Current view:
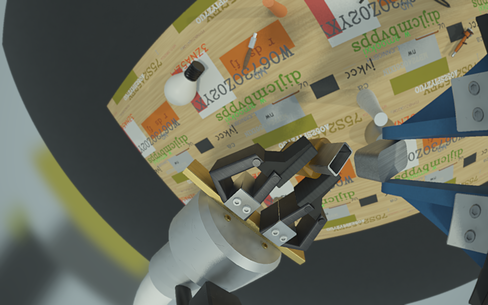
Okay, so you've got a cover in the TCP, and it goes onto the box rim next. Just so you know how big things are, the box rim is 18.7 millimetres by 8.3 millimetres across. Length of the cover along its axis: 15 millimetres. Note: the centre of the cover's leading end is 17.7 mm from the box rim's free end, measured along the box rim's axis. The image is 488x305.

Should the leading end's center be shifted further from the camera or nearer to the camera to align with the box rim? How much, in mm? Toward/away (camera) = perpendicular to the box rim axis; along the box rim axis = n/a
Nearer, 6 mm
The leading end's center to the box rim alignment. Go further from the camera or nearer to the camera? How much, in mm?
Nearer, 6 mm
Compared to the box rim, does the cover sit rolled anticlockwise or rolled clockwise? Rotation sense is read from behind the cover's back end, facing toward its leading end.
Clockwise
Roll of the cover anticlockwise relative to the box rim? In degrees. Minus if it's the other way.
-30.8
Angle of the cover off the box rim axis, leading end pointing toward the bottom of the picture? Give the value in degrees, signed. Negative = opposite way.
-3.1
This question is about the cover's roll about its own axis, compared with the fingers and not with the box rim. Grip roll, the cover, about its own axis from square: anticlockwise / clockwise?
Anticlockwise
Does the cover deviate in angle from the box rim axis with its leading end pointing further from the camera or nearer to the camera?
Nearer
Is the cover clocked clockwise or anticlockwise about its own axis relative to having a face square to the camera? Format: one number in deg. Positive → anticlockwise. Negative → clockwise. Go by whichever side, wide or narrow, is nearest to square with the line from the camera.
+22.2
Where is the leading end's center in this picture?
(370, 157)
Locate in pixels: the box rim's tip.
(340, 158)
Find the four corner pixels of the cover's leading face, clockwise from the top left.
(352, 151), (382, 137), (386, 162), (356, 180)
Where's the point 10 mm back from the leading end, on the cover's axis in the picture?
(386, 159)
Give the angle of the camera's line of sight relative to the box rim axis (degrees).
37.2 degrees
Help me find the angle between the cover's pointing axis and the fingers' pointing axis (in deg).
6.3 degrees
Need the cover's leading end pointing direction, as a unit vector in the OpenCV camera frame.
[-0.23, -0.06, 0.97]
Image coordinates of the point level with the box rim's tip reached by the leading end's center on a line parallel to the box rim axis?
(349, 157)
